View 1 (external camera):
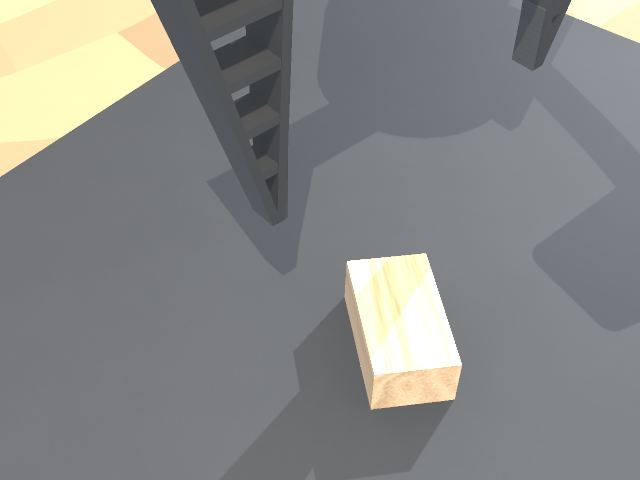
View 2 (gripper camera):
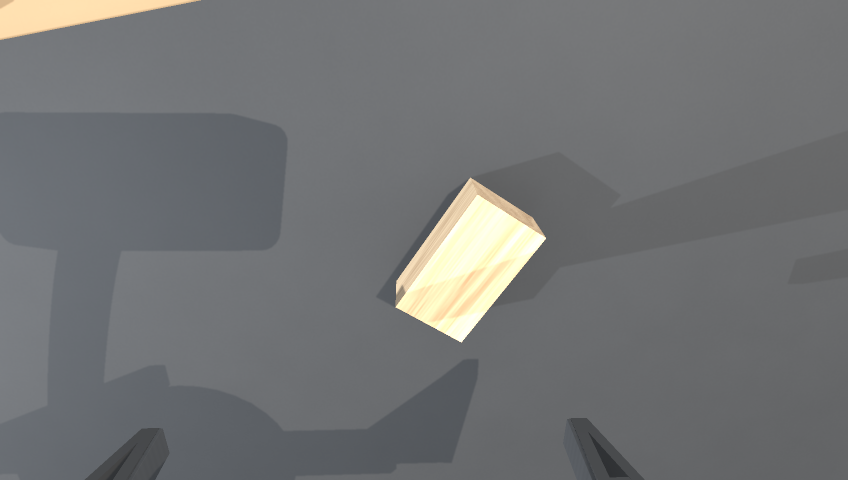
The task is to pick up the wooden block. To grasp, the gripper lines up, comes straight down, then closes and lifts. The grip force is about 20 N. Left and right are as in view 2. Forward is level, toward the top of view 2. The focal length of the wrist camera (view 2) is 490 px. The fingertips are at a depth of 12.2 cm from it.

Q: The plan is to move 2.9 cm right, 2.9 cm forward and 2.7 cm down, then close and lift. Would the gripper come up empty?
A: Yes

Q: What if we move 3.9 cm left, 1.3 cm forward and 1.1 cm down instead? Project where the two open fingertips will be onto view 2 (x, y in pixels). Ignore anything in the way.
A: (16, 373) and (408, 366)
